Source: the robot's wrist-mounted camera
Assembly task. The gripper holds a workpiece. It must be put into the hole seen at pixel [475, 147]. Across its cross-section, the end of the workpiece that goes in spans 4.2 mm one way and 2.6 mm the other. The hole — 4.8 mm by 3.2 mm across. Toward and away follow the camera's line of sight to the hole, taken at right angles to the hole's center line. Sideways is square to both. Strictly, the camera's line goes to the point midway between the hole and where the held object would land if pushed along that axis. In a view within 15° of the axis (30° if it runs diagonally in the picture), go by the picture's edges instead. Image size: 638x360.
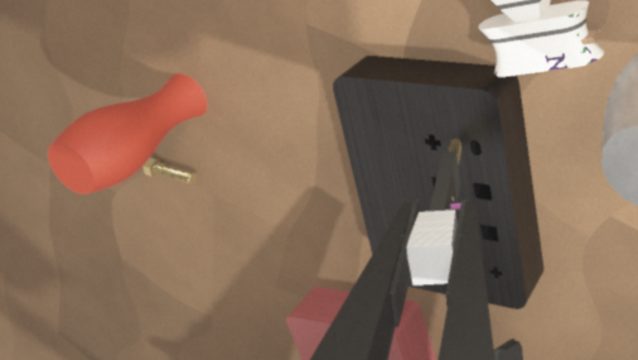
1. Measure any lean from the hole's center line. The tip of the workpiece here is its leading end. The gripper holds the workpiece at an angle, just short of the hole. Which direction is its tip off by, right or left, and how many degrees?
Left, 16 degrees
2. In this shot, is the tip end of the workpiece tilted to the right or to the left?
It's tilted to the left.
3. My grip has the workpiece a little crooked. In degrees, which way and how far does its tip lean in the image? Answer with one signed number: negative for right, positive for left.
16°
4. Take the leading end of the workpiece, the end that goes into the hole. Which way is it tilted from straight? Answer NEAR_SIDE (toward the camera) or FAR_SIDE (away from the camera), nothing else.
FAR_SIDE
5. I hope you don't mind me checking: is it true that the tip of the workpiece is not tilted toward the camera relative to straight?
Yes
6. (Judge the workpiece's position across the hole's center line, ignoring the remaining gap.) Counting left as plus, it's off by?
4.4 mm
